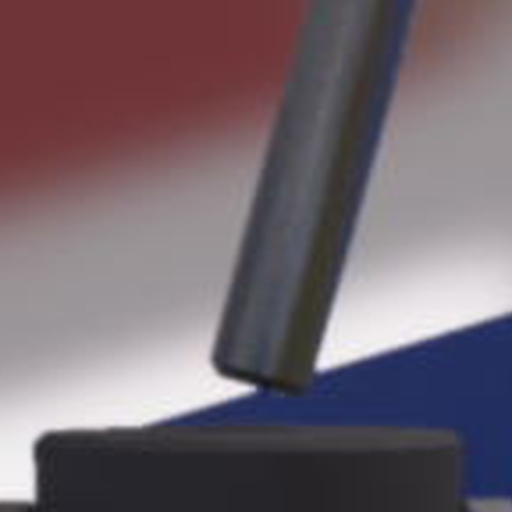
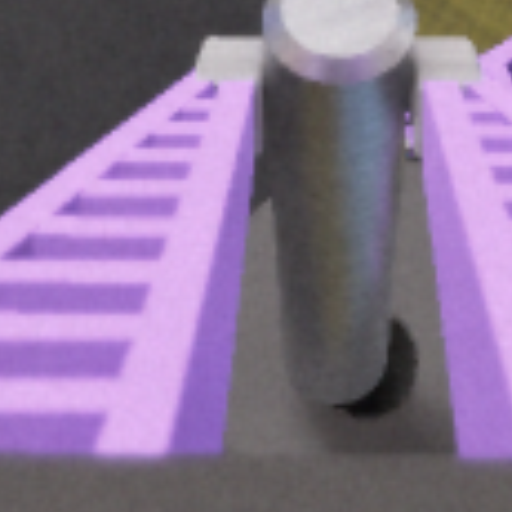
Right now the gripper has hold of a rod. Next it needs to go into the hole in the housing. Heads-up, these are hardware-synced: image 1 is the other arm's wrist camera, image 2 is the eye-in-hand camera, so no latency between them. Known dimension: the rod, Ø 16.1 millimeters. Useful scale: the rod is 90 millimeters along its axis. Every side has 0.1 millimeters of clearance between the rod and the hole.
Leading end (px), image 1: (255, 387)
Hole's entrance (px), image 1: (244, 430)
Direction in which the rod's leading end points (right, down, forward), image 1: [-0.27, 0.96, 0.10]
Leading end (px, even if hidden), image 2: (333, 358)
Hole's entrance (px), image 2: (366, 361)
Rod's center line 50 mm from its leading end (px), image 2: (336, 195)
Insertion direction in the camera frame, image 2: [-0.11, 0.35, 0.93]
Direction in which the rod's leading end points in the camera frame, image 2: [0.00, 0.57, 0.82]
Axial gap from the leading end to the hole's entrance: 6 mm
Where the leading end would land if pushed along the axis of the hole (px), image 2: (328, 364)
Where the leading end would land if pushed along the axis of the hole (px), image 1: (255, 428)
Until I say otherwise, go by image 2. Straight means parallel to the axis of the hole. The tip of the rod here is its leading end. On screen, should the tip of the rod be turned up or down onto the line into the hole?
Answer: up
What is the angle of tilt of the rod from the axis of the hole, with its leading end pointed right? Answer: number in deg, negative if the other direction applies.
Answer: +6
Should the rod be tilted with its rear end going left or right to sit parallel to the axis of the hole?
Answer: Right
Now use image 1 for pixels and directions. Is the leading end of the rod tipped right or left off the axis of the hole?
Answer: Left
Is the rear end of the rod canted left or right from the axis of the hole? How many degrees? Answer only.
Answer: Right, 16°
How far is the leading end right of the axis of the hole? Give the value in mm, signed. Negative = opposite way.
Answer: +2
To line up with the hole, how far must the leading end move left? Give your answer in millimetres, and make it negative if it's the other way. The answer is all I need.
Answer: +2
